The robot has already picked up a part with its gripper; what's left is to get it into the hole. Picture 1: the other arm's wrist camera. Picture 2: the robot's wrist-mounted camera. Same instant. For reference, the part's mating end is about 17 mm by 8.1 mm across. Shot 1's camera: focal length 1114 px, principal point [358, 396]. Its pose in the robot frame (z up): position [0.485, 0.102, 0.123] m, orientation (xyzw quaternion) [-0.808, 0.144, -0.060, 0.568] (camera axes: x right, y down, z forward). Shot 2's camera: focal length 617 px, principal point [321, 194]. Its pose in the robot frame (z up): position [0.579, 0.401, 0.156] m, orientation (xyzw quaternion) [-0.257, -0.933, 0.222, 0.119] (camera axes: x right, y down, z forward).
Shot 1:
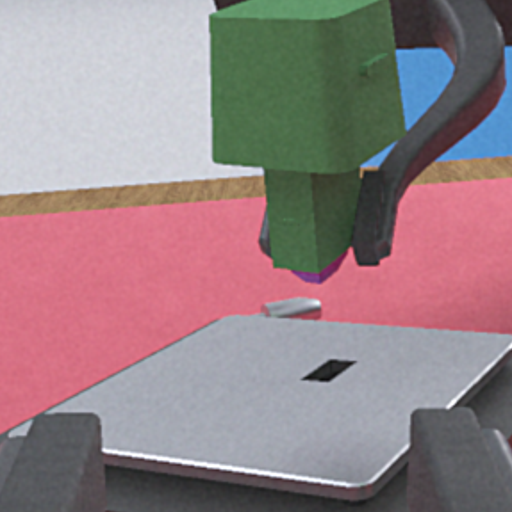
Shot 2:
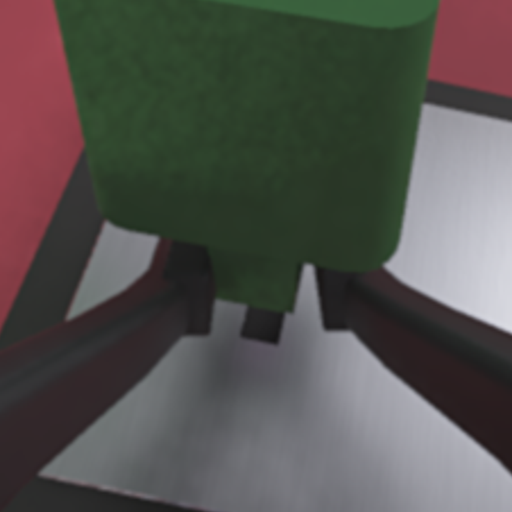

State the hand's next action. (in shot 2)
Tilt the part's top 2.9 degrees right and 7.3 degrees closer to the camera, pivoting on its lower end. Then push it straight in.

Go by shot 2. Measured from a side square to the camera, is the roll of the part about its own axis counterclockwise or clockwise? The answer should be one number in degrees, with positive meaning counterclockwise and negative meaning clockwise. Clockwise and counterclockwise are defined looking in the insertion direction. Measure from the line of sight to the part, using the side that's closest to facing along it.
-12.5

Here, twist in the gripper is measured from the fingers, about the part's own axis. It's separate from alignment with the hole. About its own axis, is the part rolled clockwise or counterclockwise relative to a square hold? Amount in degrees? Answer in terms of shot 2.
13.5 degrees clockwise

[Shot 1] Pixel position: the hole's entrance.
[329, 370]

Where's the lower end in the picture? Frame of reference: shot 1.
[321, 276]

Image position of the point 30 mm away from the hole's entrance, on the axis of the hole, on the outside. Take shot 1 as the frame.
[320, 257]

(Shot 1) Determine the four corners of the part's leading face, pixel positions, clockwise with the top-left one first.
[305, 282], [322, 268], [338, 270], [321, 284]

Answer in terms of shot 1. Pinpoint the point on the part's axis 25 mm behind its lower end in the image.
[314, 180]

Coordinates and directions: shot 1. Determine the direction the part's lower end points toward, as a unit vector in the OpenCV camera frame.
[0.06, 0.88, 0.47]

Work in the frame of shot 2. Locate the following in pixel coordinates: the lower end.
[273, 257]

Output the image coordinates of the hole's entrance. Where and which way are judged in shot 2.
[268, 302]

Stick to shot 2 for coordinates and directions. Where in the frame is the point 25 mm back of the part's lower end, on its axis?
[273, 169]

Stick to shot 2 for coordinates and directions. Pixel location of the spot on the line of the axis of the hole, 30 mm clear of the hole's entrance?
[273, 245]

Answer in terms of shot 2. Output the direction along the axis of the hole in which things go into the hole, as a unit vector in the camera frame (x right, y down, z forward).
[-0.11, 0.47, 0.87]

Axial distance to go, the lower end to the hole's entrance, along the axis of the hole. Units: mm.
25 mm

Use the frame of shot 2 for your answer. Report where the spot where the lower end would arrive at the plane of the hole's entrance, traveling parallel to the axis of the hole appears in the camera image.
[268, 302]

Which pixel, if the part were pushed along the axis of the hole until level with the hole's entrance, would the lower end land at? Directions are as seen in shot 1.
[329, 370]
